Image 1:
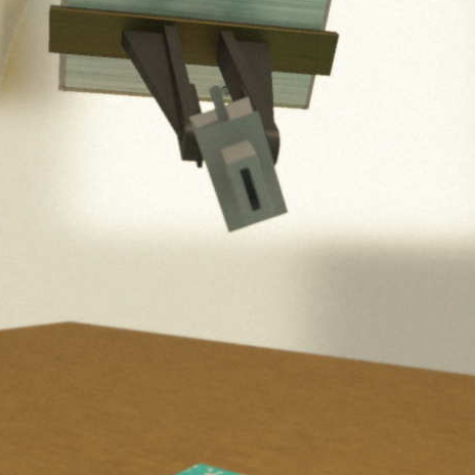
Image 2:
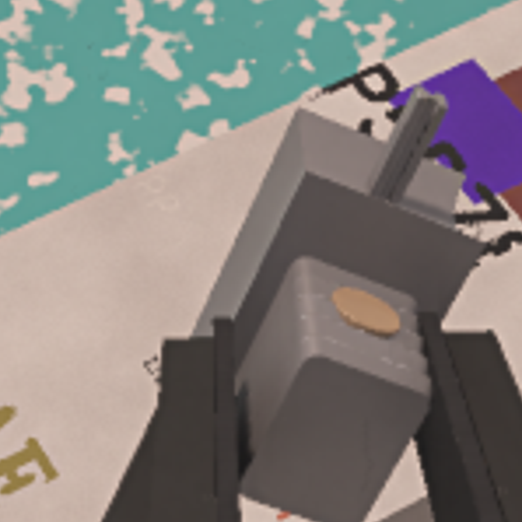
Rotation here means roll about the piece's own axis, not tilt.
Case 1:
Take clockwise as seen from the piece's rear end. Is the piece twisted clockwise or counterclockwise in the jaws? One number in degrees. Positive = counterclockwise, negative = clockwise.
-24
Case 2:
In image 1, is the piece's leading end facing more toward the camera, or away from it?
toward
